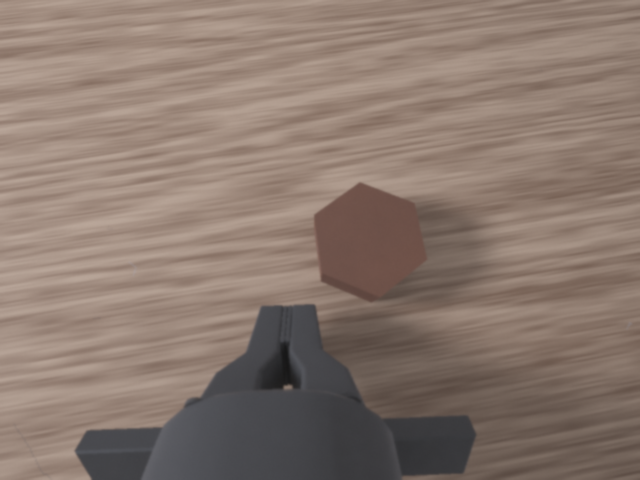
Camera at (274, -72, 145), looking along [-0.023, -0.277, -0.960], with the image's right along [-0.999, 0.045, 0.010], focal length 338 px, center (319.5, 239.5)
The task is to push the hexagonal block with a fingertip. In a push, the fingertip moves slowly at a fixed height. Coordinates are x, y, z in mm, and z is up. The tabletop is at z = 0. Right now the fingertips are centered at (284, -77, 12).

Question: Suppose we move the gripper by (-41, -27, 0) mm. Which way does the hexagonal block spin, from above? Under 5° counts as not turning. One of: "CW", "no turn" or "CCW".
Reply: CCW

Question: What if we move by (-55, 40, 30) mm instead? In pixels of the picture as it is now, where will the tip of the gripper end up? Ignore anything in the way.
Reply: (490, 471)

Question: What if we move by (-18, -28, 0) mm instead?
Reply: (332, 254)
